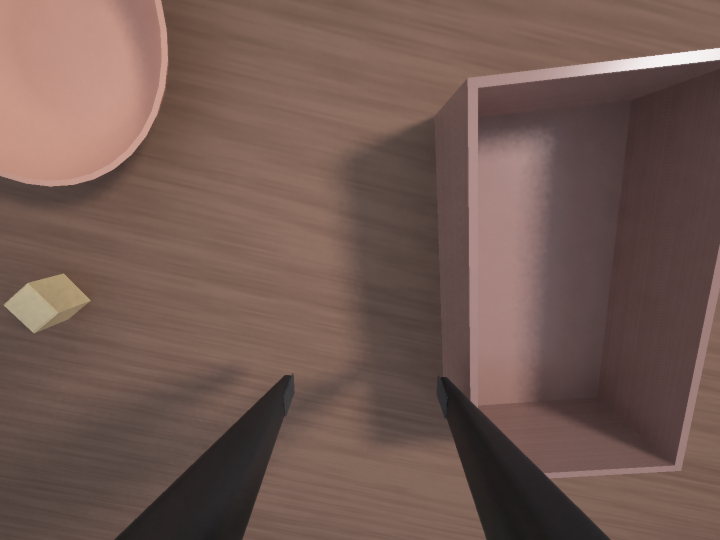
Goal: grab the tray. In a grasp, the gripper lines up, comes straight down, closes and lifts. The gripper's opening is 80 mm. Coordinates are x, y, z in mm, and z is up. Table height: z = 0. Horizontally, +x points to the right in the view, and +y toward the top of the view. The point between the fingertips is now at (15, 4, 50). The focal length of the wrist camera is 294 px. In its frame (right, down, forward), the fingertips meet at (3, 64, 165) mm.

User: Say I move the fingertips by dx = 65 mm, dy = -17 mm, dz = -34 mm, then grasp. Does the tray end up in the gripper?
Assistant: Yes

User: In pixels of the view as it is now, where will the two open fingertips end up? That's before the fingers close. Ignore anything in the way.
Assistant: (401, 374) and (519, 376)

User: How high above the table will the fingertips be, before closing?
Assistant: 16 mm

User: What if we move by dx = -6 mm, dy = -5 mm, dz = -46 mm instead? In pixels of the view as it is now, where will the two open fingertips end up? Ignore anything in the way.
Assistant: (301, 349) and (412, 350)

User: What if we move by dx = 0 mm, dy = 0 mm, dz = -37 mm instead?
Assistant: (307, 349) and (424, 350)
